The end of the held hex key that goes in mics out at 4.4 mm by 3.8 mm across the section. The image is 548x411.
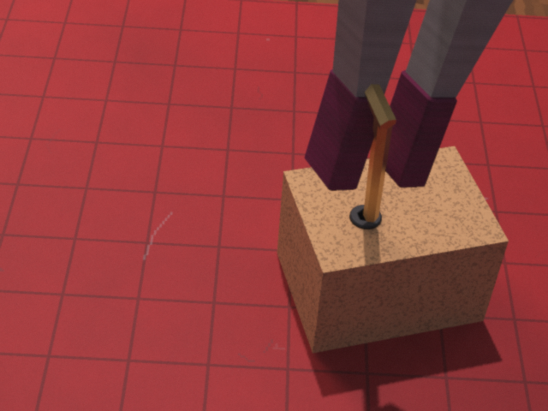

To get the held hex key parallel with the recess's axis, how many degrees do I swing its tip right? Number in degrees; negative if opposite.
-1

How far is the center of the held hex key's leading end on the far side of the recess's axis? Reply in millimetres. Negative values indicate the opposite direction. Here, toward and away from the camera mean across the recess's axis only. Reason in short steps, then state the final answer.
Tip at (370,215), recess at (365,215)
Gap along the axis ≈ 2.6 mm
Pushed straight in, it lands at (369,222)
Its miss has a component of 6.5 px closer to the camera
Scale that way ≈ 2.53 px/mm
Offset = 6.5 / 2.53 = 2.6 mm
Final answer: -2.6

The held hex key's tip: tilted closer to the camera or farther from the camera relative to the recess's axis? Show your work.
If it were straight, the held hex key would be seen about 45° from end-on
It's seen about 20° from end-on
Its top leans 45 - 20 = 25° closer to the camera, so its tip points farther from the camera
Final answer: Farther

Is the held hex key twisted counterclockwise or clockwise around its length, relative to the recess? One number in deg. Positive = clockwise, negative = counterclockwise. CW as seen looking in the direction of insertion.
-6

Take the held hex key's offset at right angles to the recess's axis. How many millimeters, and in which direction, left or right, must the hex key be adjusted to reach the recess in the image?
1.4 mm, left

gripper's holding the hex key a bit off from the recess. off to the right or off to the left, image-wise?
to the right

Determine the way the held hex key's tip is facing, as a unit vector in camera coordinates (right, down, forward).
[0.04, 0.35, 0.93]

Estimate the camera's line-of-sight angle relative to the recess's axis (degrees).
45

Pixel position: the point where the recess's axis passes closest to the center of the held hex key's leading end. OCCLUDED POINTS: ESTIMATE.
(367,208)

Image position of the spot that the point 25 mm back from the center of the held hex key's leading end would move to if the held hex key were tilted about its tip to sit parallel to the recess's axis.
(382,149)
